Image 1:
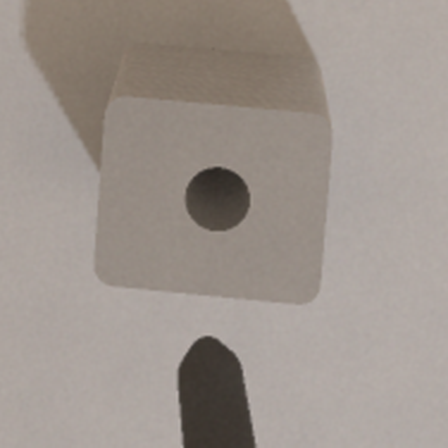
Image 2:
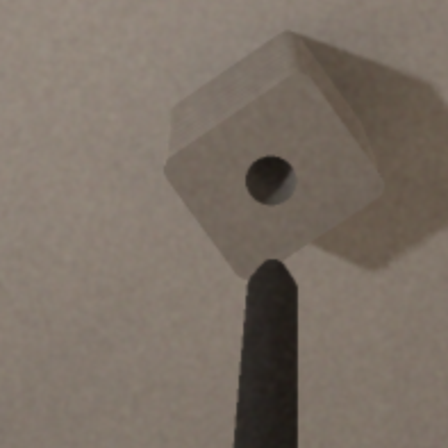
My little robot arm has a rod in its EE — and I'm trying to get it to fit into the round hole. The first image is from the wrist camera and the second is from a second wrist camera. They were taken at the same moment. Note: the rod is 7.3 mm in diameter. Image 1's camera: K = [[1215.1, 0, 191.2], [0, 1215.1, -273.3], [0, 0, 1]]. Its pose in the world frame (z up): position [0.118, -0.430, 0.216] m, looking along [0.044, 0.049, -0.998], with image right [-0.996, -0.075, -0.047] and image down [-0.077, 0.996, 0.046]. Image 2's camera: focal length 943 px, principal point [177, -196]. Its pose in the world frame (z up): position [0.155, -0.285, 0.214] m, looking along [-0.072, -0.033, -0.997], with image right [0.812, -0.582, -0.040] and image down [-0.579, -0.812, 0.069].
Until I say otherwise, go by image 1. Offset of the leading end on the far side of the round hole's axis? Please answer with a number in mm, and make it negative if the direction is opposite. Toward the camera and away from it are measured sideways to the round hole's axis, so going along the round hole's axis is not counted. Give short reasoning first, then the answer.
Image 1: leading end at [207, 353], round hole at [217, 199]
Image 2: leading end at [273, 271], round hole at [271, 180]
Let g be the gap along the axis, d the offset away from image 1's camera, and s the offset to the right in image 1
s ≈ -0.1 mm
In image 1 it looks 16.4 mm out along the axis: 0.41 g + 0.91 d = 16.4
In image 2 it looks 12.2 mm out along the axis: 0.44 g - 0.79 d + 0.44 s = 12.2
Solving: g = 33.3 mm, d = 3.0 mm
Answer: 3.0
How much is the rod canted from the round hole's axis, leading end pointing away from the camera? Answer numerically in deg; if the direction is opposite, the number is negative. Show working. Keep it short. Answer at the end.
Leading end at [207, 353]
10 mm back along its center line: [214, 406]
If it were straight, that would be at [203, 406]
The difference has a component of 0.0 px closer to the camera
At about 9.21 px/mm, that's 0.0 / 9.21 = 0.0 mm
Its back end leans asin(0.0 / 10) = 0° that way
Answer: 0
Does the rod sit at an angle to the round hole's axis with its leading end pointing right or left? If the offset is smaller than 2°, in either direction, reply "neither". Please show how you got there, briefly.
Leading end at [207, 353]
10 mm back along its center line: [214, 406]
If it were straight, that would be at [203, 406]
The difference has a component of 10.4 px right
At about 9.49 px/mm, that's 10.4 / 9.49 = 1.1 mm
Its back end leans asin(1.1 / 10) = 6° that way, so its leading end points left
Answer: Left
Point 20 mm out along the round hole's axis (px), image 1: [213, 268]
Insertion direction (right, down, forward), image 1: [0.05, -0.05, 1.00]
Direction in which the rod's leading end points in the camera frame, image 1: [-0.06, -0.05, 1.00]
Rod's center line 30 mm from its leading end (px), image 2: [266, 434]
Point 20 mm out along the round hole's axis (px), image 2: [278, 239]
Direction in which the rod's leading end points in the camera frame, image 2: [0.13, -0.13, 0.98]
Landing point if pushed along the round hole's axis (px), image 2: [261, 167]
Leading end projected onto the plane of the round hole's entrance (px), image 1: [215, 220]
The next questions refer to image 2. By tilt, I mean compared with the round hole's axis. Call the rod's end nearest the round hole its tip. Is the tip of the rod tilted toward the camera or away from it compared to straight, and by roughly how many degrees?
Toward the camera, 3°
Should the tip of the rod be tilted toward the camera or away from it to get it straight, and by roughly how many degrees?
Away from the camera, 3°
